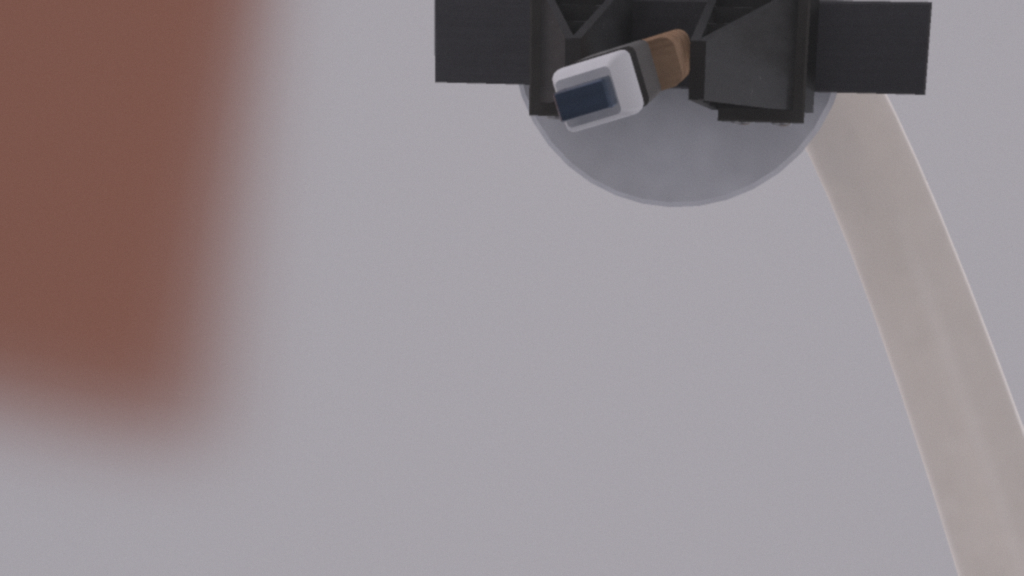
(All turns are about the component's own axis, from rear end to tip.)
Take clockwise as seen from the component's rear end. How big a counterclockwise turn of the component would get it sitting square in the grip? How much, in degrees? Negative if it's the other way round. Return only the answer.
18
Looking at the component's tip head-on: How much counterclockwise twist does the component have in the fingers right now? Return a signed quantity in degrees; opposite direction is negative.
18
